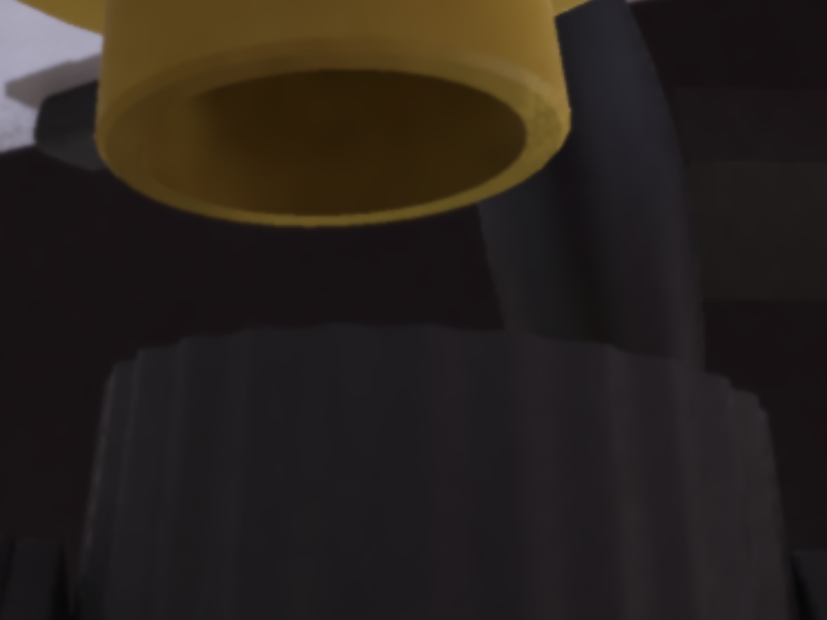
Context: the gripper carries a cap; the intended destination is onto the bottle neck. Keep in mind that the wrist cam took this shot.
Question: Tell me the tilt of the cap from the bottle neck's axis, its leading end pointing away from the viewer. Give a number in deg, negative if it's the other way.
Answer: 1
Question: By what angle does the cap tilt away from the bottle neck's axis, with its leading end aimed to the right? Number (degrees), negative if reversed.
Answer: 5
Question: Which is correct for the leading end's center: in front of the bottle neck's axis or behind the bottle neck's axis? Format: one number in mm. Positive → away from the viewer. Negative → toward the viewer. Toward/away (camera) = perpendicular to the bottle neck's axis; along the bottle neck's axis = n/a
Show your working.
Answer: Leading end at (426, 412), bottle neck at (332, 151)
Gap along the axis ≈ 14.7 mm
Pushed straight on, it lands at (405, 164)
Its miss has a component of 16.8 px away from the viewer
Scale that way ≈ 5.76 px/mm
Offset = 16.8 / 5.76 = 2.9 mm
So: 2.9
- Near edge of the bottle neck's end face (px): (319, 53)
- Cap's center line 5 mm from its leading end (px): (426, 511)
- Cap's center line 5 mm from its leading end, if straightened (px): (434, 511)
